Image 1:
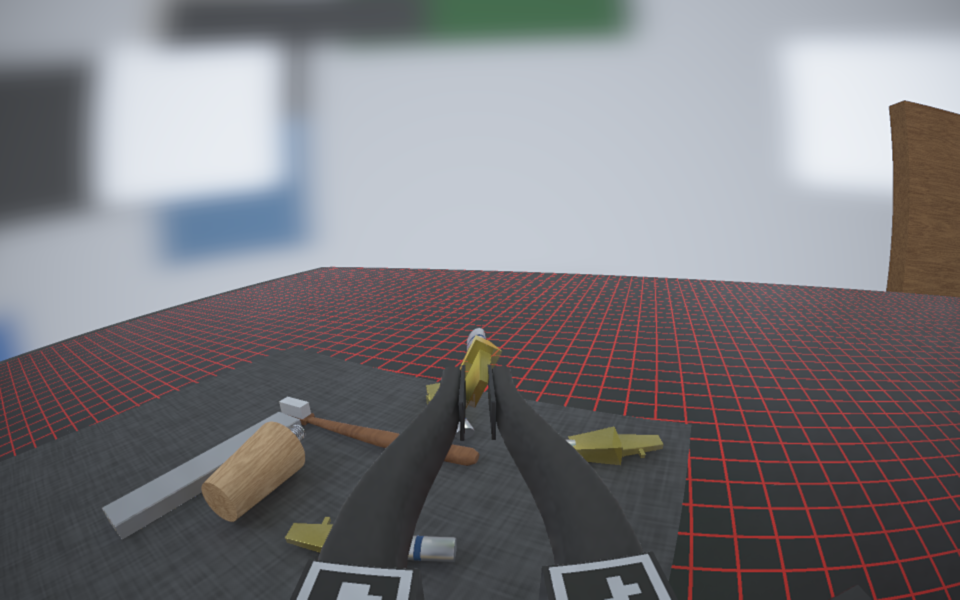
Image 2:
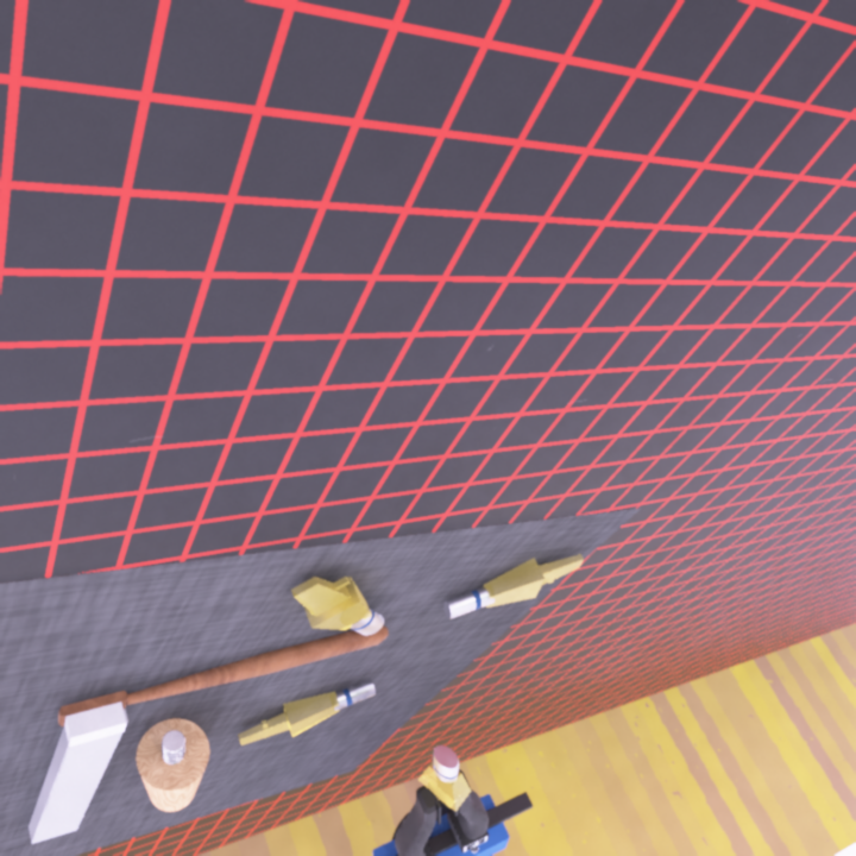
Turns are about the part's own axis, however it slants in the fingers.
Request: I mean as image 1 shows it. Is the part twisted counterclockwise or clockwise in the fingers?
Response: Clockwise
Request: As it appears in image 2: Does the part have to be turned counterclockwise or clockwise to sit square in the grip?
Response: Clockwise
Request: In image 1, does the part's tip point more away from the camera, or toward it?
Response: Away
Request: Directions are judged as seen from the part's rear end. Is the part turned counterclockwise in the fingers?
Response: No
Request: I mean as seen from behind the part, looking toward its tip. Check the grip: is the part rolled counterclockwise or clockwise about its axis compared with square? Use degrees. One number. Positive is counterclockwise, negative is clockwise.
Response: -27
